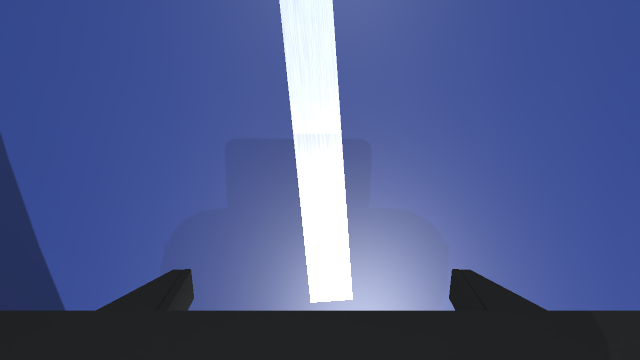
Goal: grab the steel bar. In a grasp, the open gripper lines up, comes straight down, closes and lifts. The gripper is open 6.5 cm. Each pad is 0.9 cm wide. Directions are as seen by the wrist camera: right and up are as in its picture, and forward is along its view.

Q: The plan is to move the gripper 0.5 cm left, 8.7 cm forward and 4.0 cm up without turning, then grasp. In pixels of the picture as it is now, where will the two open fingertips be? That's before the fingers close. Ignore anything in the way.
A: (241, 150) and (379, 150)

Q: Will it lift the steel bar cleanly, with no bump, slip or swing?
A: Yes

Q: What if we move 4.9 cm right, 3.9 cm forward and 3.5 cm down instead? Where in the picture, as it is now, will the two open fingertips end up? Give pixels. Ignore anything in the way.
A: (368, 355) and (554, 355)

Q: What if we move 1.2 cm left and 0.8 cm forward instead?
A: (159, 275) and (395, 275)

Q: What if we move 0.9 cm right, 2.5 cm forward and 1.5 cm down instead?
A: (247, 312) and (453, 312)

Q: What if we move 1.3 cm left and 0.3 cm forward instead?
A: (145, 280) and (395, 280)
